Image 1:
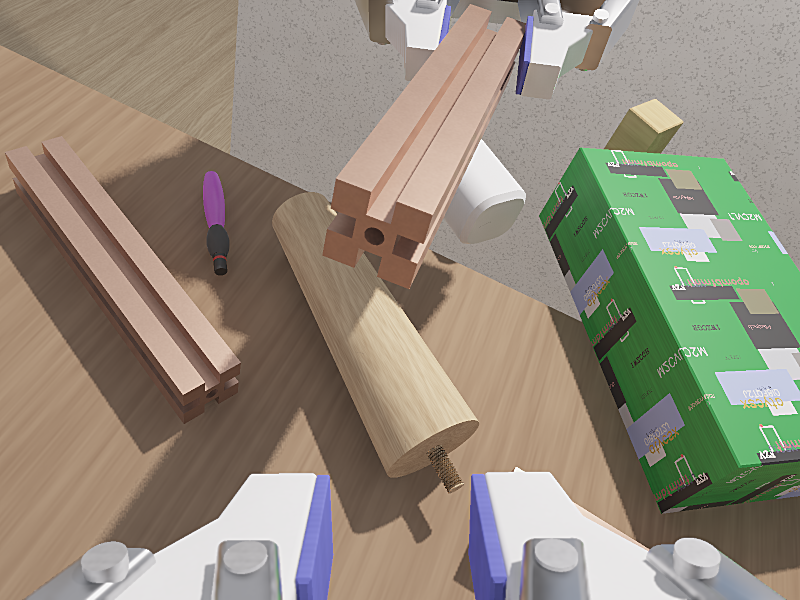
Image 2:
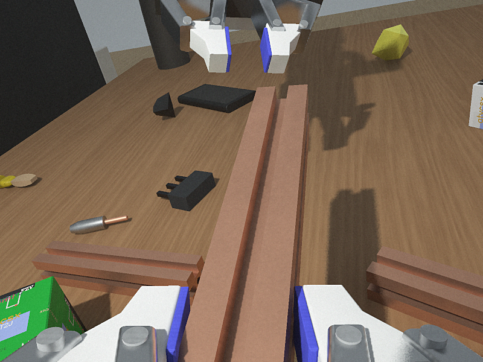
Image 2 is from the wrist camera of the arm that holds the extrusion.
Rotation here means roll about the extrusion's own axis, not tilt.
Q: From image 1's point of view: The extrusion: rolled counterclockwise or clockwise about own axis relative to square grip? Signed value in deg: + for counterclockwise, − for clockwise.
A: -8
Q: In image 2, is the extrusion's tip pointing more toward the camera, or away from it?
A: away
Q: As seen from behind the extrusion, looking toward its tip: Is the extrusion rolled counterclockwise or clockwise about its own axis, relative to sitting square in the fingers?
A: counterclockwise
